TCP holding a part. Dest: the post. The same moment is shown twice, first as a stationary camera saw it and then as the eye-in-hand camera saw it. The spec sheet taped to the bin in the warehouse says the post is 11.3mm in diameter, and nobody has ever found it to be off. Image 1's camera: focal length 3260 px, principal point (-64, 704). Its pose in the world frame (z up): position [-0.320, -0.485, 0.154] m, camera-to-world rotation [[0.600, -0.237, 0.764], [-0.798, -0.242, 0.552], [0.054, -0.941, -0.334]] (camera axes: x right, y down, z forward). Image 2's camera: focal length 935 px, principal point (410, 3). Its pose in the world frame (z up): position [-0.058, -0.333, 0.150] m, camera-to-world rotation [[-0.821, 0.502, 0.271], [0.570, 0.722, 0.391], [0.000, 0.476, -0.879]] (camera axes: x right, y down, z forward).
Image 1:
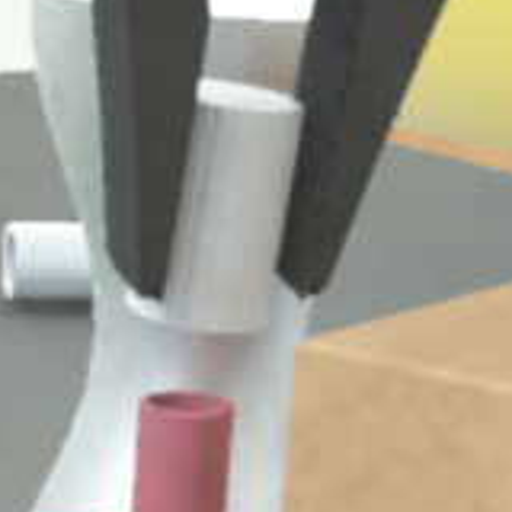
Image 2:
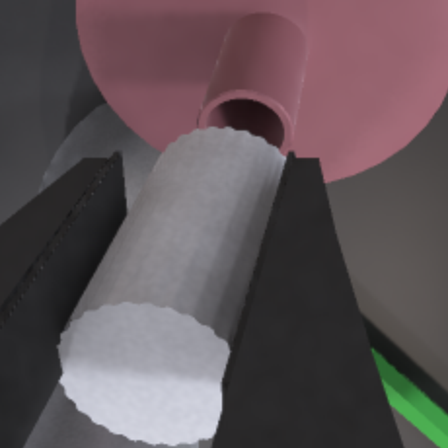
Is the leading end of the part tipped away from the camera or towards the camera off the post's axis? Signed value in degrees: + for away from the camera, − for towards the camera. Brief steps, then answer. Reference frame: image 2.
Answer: If it were straight, the part would be seen about 41° from end-on
It's seen about 40° from end-on
Its tail end leans 41 - 40 = 1° towards the camera, so its leading end points away from the camera
=> 1

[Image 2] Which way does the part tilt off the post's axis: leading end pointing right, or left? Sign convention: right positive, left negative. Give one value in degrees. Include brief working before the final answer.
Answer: Leading end at (228, 190)
20 mm back along its center line: (169, 329)
If it were straight, that would be at (188, 339)
The difference has a component of 20.7 px left
At about 11.6 px/mm, that's 20.7 / 11.6 = 1.8 mm
Its tail end leans asin(1.8 / 20) = 5° that way, so its leading end points right
=> 5

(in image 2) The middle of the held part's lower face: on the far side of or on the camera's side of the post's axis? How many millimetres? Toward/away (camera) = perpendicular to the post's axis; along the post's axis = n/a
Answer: 0.0 mm
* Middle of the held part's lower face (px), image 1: (195, 313)
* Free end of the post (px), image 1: (186, 402)
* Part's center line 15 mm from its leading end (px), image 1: (217, 185)
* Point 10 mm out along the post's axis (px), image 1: (193, 317)
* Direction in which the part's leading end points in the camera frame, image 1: [-0.14, 0.92, 0.36]
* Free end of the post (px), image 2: (244, 131)
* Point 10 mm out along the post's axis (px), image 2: (230, 187)
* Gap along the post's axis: 10.5 mm
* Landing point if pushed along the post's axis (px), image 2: (243, 131)
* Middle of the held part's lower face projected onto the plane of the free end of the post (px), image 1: (187, 402)

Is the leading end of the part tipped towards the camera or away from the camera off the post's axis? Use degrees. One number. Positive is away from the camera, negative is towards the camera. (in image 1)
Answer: 1

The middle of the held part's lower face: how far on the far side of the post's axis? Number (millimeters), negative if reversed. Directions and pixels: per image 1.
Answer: 0.1
